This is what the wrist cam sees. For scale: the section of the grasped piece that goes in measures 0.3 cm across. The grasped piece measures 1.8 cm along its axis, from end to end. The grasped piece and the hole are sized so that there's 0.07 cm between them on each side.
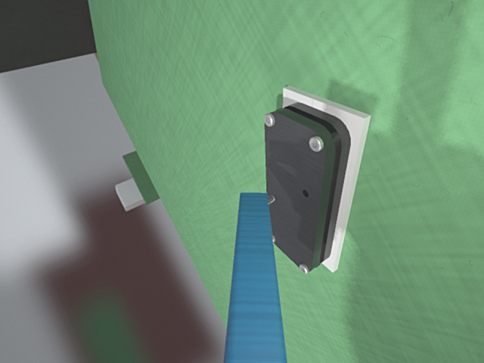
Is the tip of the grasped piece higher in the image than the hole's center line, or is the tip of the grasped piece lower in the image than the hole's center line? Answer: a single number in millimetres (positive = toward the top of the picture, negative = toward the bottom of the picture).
6.1
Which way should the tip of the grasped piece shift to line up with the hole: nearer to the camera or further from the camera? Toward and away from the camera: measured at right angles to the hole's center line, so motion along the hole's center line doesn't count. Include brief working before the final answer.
Tip at (272, 197), hole at (305, 193)
Gap along the axis ≈ 25.1 mm
Pushed straight in, it lands at (311, 176)
Its miss has a component of 14.2 px nearer to the camera
Scale that way ≈ 1.15 px/mm
Offset = 14.2 / 1.15 = 12.3 mm
So: Further
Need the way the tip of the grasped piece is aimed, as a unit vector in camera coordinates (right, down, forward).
[0.80, -0.52, 0.30]
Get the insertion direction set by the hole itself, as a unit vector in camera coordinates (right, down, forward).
[0.82, -0.40, 0.41]
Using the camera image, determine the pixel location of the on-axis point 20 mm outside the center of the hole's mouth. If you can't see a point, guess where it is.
(276, 210)
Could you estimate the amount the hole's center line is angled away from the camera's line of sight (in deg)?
56°
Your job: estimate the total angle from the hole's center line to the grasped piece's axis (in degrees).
9°
